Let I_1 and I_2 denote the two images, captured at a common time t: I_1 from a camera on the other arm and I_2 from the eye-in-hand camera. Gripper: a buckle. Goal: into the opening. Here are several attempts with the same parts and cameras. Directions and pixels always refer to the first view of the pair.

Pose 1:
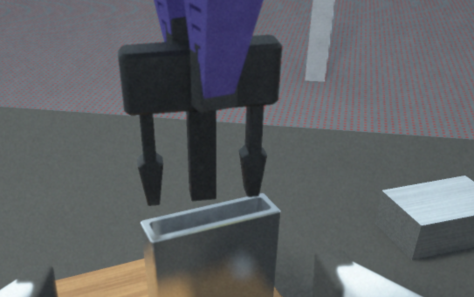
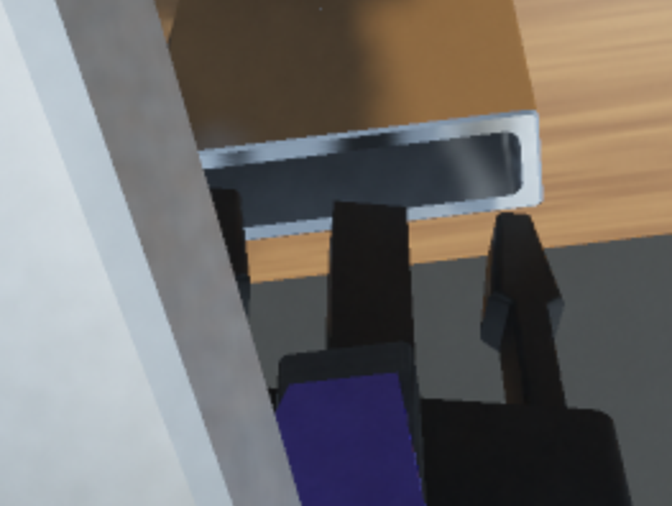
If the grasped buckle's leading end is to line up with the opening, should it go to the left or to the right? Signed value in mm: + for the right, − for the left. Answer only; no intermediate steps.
2.5
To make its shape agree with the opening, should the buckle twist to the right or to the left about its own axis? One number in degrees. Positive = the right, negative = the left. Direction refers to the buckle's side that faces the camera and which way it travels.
14
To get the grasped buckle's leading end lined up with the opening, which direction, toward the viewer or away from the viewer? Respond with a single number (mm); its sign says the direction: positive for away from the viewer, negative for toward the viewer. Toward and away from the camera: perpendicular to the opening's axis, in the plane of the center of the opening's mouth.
0.3
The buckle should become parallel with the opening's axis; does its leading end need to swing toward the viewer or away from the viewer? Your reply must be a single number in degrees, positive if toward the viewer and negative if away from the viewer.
0
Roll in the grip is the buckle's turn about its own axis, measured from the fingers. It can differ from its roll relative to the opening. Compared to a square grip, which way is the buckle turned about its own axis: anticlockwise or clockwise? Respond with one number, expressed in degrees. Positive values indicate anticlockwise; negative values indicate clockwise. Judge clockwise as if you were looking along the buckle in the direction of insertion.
-14
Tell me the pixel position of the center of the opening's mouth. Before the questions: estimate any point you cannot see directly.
(210, 215)
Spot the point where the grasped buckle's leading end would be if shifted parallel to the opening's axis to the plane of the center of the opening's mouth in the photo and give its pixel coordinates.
(202, 216)

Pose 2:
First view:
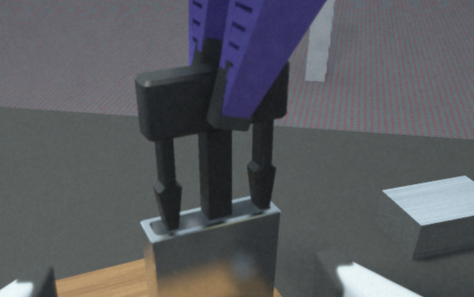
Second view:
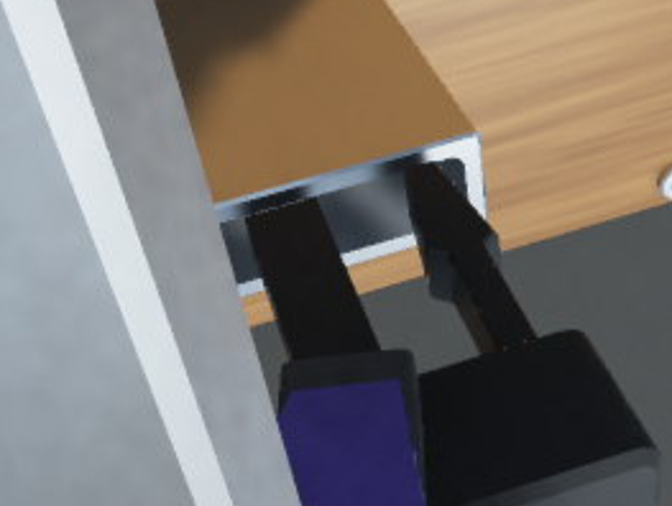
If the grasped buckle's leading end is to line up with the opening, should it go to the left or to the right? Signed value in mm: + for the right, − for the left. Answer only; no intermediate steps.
-1.6
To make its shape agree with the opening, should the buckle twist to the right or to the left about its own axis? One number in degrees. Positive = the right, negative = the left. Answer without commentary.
0
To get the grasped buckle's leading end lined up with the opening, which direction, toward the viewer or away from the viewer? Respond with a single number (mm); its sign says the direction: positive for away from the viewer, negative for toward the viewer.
1.6
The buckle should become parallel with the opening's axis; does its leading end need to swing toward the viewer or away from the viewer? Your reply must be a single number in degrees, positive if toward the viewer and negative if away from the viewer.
-3
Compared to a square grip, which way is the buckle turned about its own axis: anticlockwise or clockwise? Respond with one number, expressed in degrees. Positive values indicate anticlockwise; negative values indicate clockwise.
0
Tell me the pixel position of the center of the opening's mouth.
(210, 215)
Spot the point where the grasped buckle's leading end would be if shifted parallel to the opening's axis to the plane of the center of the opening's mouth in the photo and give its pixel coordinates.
(216, 218)
